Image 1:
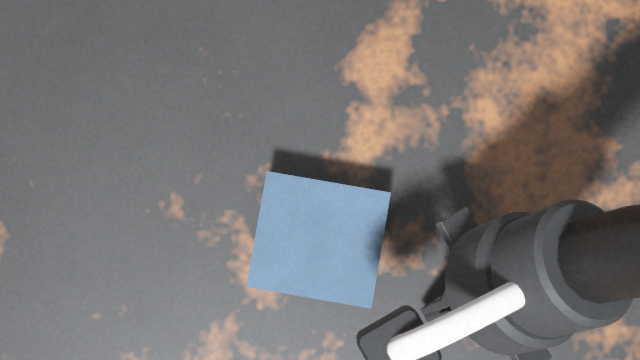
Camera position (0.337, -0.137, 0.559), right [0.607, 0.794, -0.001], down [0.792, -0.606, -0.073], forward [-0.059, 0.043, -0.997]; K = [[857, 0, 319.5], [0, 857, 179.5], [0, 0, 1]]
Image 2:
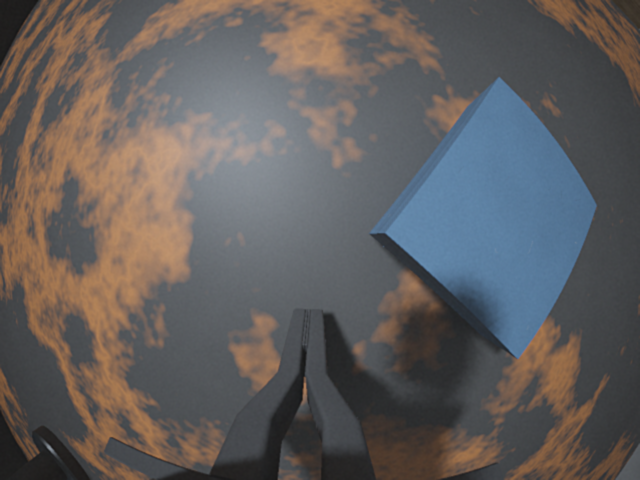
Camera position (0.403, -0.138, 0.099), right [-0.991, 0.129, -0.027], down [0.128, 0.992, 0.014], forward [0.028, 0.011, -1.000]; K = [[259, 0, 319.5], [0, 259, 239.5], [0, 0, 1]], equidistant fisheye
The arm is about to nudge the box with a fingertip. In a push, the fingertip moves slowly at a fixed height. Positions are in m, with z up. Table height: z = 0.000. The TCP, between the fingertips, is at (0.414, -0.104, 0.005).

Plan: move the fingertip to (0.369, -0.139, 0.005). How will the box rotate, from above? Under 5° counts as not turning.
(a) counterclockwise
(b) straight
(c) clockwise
c

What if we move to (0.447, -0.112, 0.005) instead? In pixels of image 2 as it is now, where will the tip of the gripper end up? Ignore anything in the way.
(224, 314)

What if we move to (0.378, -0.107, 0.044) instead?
(442, 345)

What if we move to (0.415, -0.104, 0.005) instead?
(306, 328)
